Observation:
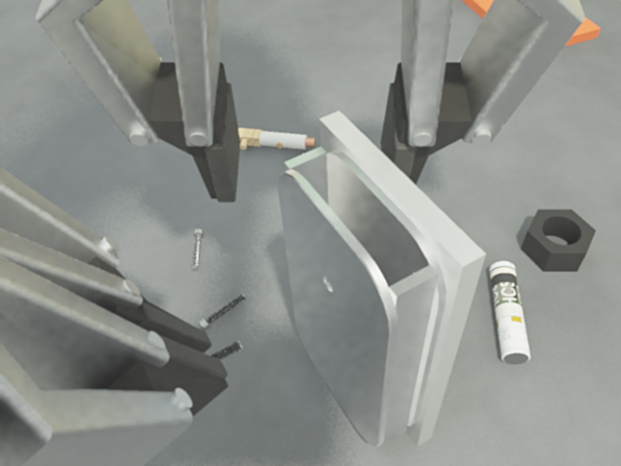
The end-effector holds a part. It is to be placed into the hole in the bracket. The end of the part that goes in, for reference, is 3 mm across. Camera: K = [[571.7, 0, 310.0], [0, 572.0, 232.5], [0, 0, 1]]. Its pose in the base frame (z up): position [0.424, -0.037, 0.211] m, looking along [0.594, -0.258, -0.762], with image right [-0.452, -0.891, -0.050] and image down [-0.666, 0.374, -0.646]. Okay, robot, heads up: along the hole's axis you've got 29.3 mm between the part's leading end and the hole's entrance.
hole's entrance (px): (327, 283)
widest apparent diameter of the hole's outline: 14 px
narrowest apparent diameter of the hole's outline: 4 px
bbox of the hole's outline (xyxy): [324, 277, 331, 290]
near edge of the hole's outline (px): (329, 282)
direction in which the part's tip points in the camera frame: [0.86, -0.41, 0.29]
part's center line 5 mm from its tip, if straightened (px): (223, 353)
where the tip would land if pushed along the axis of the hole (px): (333, 296)
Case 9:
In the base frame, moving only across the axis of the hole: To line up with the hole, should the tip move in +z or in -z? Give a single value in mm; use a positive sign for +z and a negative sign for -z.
2.8
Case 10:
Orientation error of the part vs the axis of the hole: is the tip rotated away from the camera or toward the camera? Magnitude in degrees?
0°
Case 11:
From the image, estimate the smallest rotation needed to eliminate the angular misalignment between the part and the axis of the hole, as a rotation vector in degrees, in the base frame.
[0, 0, 0]
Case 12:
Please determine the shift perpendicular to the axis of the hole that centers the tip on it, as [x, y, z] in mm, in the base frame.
[2.7, 0.2, 2.8]
